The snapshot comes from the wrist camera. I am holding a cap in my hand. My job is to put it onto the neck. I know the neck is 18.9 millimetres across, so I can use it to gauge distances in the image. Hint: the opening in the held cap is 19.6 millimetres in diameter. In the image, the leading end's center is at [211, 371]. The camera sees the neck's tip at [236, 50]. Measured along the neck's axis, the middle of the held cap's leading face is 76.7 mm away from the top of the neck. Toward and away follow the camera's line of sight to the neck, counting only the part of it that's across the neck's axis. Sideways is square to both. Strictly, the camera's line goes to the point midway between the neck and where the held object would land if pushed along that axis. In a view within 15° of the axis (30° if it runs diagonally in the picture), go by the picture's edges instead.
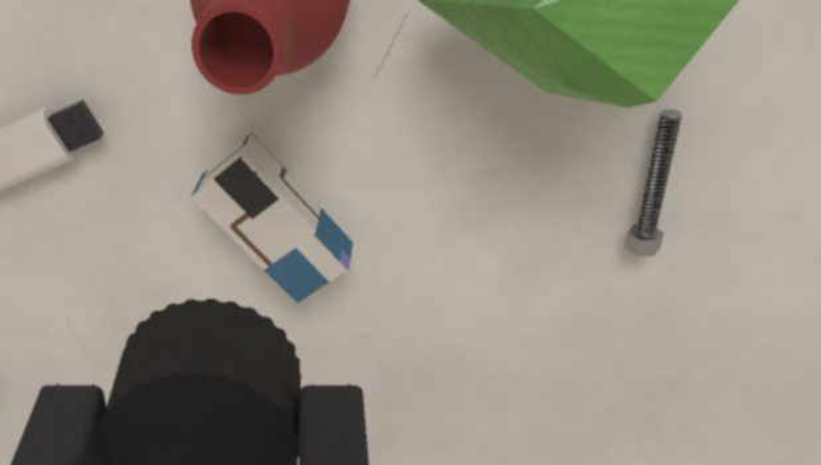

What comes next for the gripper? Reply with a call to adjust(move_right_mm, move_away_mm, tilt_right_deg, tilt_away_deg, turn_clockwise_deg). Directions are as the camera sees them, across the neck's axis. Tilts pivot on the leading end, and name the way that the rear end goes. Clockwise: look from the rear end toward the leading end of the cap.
adjust(-17.5, -14.5, -6, 3, 0)
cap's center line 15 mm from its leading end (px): [200, 447]
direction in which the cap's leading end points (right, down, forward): [0.00, -0.59, 0.81]
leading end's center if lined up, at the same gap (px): [124, 244]
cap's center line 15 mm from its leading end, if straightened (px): [187, 446]
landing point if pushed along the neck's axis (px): [286, 146]
